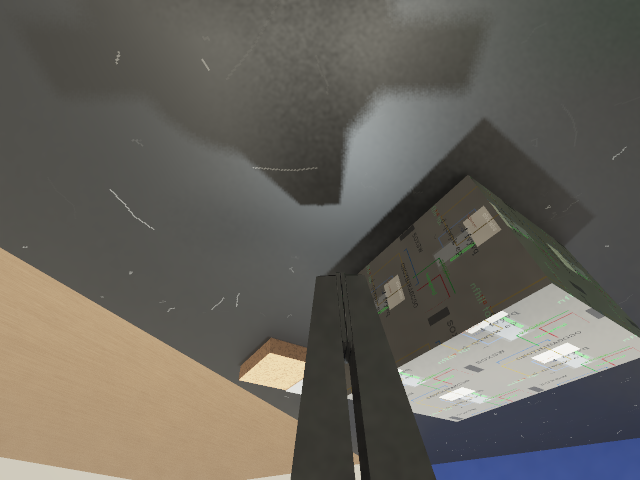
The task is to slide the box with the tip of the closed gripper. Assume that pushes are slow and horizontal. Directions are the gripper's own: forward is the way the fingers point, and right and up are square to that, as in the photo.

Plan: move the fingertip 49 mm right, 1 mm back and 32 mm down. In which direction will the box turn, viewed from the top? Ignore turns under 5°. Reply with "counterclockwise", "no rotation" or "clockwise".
no rotation

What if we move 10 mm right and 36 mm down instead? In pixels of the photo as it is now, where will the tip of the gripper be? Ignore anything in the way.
(355, 329)

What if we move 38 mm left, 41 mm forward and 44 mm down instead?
(266, 274)

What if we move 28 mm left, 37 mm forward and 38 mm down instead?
(282, 272)

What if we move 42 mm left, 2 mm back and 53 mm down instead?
(253, 352)
